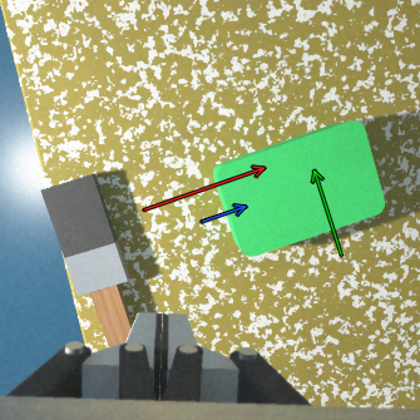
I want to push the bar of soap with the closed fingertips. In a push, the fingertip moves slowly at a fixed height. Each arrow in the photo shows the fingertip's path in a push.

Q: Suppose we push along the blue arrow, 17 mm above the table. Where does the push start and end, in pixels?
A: From (201, 221) to (245, 206)

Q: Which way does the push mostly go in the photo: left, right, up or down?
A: right

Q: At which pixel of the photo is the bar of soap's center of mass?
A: (295, 188)

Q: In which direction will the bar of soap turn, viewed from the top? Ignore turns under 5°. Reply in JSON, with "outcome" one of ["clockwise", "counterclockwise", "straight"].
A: {"outcome": "straight"}
